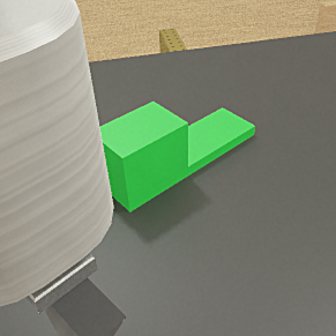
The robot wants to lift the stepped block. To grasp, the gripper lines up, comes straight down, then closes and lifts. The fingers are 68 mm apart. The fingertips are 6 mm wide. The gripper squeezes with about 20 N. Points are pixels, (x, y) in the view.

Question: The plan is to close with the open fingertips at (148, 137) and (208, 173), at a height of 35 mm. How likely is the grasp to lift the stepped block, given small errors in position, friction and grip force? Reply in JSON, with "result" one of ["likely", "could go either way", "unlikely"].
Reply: {"result": "unlikely"}
